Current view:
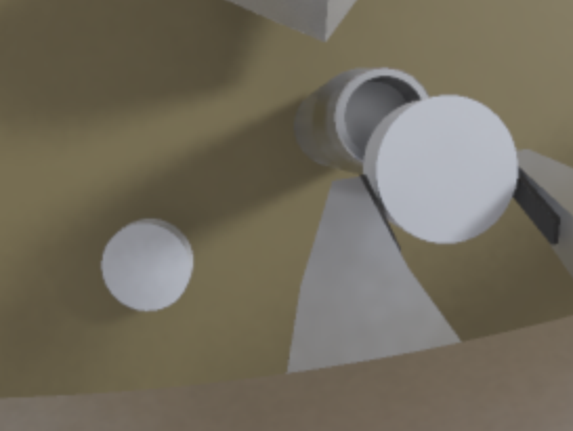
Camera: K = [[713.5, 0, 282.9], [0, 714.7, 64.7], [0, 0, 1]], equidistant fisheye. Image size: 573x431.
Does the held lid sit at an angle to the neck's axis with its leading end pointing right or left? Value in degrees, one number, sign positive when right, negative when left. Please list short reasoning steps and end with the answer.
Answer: Leading end at [428, 167]
10 mm back along its center line: [443, 168]
If it were straight, that would be at [443, 168]
The difference has a component of 0.0 px left
At about 5.41 px/mm, that's 0.0 / 5.41 = 0.0 mm
Its rear end leans asin(0.0 / 10) = 0° that way
Final answer: 0
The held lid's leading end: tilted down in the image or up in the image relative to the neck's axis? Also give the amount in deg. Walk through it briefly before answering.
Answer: Leading end at [428, 167]
10 mm back along its center line: [443, 168]
If it were straight, that would be at [443, 168]
The difference has a component of 0.0 px up in the image
At about 5.66 px/mm, that's 0.0 / 5.66 = 0.0 mm
Its rear end leans asin(0.0 / 10) = 0° that way
Final answer: 0 degrees
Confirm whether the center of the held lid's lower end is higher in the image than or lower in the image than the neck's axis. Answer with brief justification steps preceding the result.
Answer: Leading end at [428, 167], neck at [385, 117]
Gap along the axis ≈ 4.5 mm
Pushed straight on, it lands at [422, 166]
Its miss has a component of 49.5 px down in the image
Scale that way ≈ 5.12 px/mm
Offset = 49.5 / 5.12 = 9.7 mm
Final answer: lower
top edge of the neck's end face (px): [385, 66]
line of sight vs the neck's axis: 12 degrees
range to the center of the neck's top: 14.0 cm
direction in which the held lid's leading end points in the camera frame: [-0.06, 0.11, 0.99]
